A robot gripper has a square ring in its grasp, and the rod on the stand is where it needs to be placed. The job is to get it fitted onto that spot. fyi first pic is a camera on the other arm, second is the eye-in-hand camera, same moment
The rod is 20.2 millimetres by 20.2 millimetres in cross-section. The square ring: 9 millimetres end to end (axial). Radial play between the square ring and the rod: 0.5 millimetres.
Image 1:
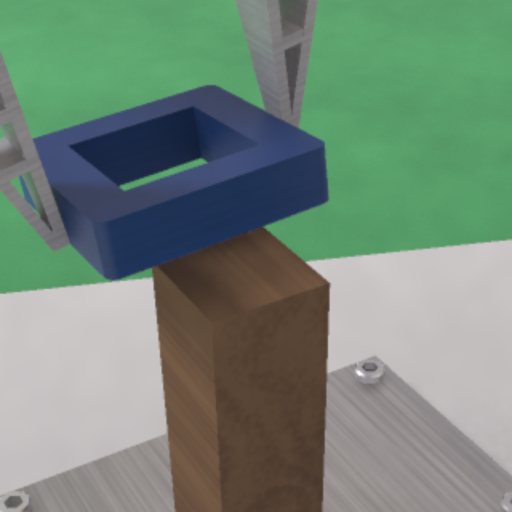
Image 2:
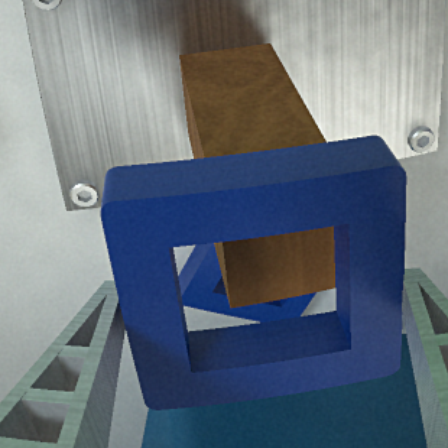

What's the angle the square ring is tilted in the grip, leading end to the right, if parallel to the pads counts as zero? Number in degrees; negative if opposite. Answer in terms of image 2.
-8
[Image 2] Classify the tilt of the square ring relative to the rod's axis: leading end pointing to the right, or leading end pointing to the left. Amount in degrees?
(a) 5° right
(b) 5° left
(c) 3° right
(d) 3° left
c
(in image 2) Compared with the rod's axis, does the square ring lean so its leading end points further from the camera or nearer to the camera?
Further
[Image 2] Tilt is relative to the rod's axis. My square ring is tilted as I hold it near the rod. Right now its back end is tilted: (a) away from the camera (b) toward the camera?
b
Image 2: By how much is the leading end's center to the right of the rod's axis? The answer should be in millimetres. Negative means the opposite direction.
-5
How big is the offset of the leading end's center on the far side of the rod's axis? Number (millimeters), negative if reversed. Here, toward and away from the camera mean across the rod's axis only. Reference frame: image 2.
-9
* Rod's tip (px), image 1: [238, 271]
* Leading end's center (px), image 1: [171, 199]
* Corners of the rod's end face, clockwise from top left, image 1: [151, 259], [262, 226], [330, 282], [211, 322]
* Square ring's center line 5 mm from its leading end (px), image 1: [165, 168]
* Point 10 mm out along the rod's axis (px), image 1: [237, 212]
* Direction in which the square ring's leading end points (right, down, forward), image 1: [0.12, 0.79, 0.60]
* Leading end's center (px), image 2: [256, 265]
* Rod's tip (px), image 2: [290, 252]
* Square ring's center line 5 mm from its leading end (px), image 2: [262, 287]
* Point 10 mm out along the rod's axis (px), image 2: [307, 295]
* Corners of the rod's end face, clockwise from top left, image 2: [218, 212], [353, 188], [352, 284], [230, 308]
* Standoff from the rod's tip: 10 mm
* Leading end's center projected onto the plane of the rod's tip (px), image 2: [242, 219]
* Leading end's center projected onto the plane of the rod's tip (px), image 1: [175, 259]
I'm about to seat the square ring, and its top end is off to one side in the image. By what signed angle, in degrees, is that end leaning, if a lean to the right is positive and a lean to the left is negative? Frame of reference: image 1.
-6°
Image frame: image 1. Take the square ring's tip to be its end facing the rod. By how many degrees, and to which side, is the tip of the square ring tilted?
6° to the right
